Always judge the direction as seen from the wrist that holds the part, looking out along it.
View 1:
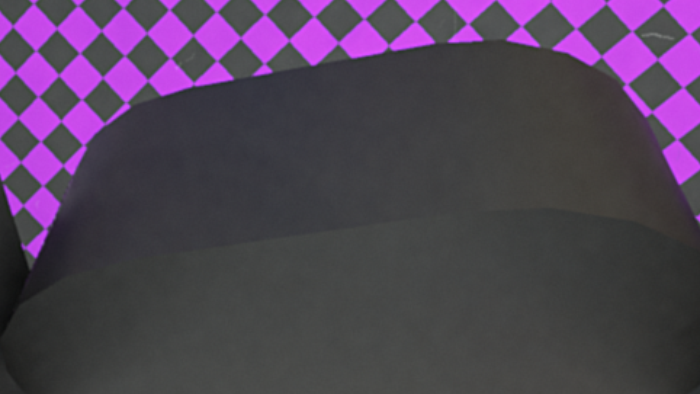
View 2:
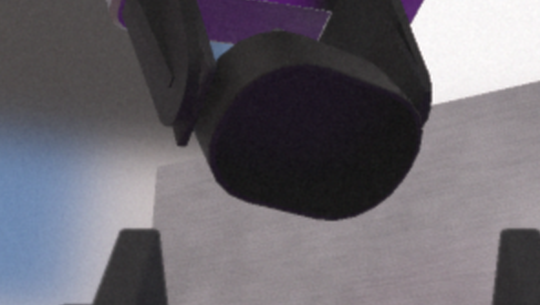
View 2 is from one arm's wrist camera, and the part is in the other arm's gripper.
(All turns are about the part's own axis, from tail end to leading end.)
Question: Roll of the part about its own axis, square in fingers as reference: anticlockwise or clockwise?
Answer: Anticlockwise
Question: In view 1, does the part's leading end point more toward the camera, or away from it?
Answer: Away
